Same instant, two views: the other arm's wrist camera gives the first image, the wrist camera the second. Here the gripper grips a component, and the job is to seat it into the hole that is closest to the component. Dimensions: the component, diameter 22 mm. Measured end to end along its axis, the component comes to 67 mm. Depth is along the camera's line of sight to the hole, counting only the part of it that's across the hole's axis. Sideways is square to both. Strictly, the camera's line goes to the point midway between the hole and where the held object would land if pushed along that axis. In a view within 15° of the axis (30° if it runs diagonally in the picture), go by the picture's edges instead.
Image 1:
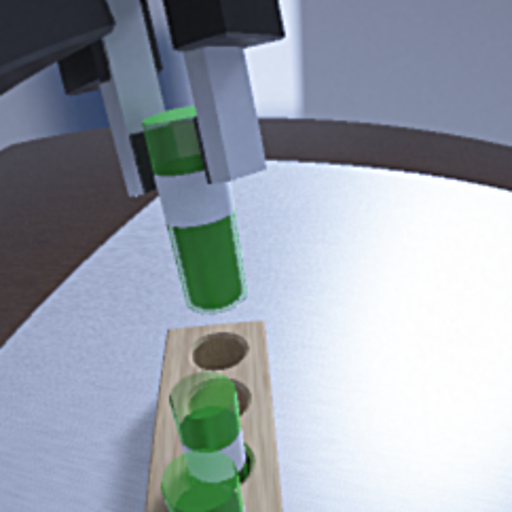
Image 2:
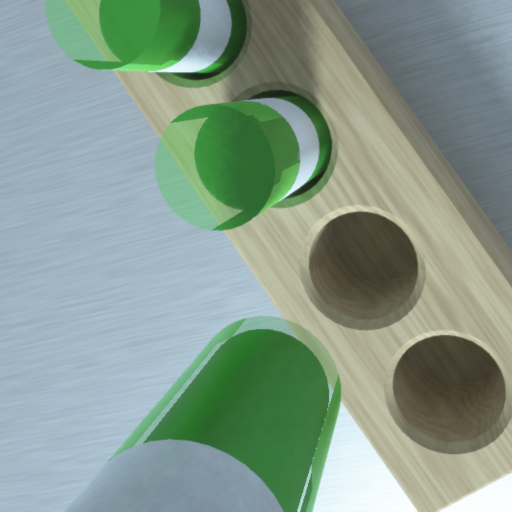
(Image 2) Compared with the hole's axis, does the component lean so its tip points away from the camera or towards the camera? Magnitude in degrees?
away, 2°

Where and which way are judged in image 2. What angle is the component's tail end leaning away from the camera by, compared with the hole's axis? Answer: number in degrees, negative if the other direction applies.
-2

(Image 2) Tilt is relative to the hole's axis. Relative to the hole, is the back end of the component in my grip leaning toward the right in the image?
Yes

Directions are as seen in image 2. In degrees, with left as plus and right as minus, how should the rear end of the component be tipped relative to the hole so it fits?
+2°

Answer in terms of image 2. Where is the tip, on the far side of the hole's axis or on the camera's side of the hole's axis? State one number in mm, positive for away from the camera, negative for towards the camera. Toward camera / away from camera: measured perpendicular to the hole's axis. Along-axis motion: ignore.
5
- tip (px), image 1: [216, 298]
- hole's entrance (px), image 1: [217, 400]
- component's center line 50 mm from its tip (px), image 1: [189, 164]
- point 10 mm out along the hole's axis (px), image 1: [214, 383]
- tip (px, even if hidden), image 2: [269, 385]
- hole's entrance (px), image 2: [361, 268]
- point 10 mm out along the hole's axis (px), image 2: [354, 282]
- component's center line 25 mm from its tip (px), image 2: [212, 494]
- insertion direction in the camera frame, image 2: [0.18, -0.09, 0.98]
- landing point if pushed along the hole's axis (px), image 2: [336, 276]
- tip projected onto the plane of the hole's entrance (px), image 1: [231, 402]

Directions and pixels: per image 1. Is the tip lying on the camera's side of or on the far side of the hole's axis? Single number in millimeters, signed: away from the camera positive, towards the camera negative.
-2

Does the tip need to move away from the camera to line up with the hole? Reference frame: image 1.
yes
